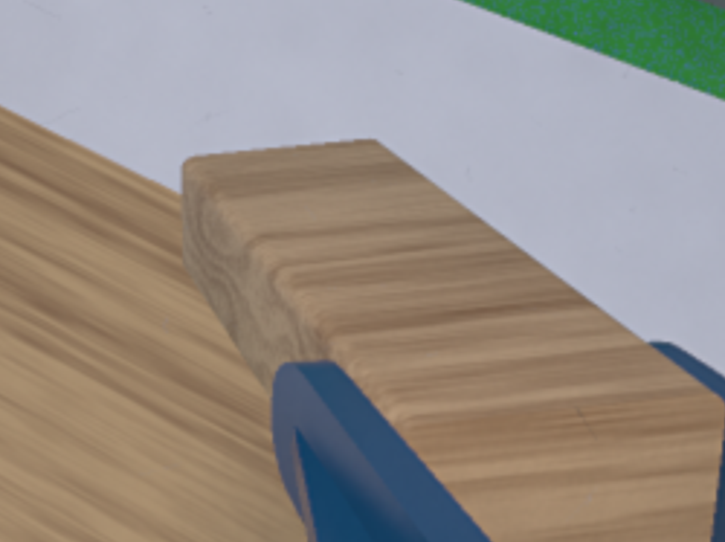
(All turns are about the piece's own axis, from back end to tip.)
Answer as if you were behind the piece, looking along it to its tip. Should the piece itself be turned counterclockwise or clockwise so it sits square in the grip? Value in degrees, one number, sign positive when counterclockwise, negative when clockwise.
-3
